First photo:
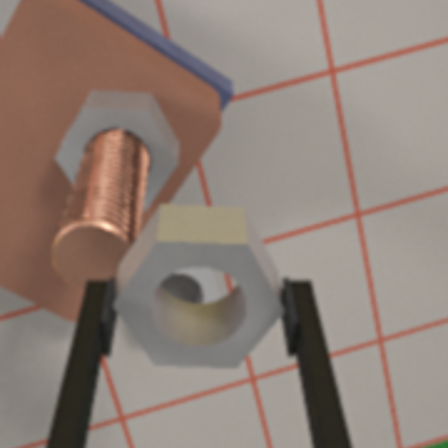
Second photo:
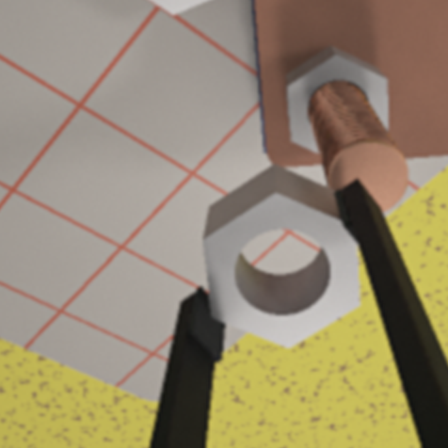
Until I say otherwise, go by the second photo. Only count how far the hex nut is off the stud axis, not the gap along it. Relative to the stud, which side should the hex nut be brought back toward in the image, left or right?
Right
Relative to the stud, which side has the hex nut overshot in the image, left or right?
Left
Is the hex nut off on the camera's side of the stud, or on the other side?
the other side
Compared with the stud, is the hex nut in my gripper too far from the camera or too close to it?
It's too far from the camera.
